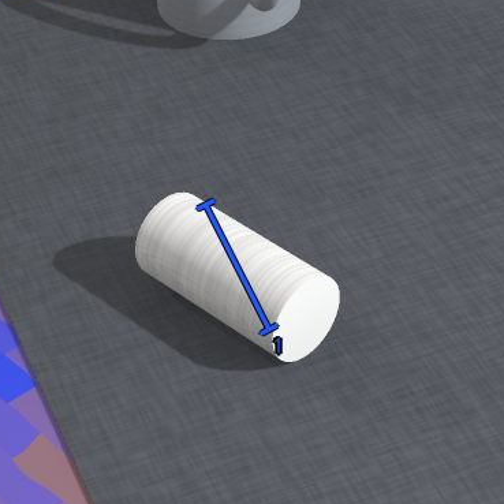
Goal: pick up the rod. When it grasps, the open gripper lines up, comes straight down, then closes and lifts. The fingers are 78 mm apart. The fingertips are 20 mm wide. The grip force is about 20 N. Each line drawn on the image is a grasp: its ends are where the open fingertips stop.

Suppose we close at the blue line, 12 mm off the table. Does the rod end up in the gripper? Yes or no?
No
